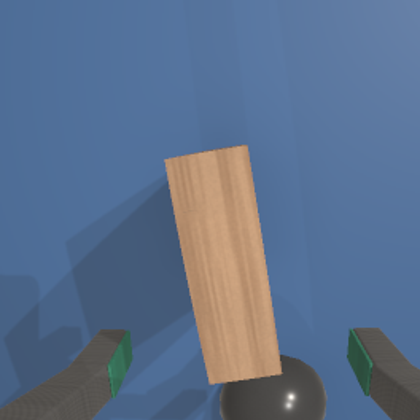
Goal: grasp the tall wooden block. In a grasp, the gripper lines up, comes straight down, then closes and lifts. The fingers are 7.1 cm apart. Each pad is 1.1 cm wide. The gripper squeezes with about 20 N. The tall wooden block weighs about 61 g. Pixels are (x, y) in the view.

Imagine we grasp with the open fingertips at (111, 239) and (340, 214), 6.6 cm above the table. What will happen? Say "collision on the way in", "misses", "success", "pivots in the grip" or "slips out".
success
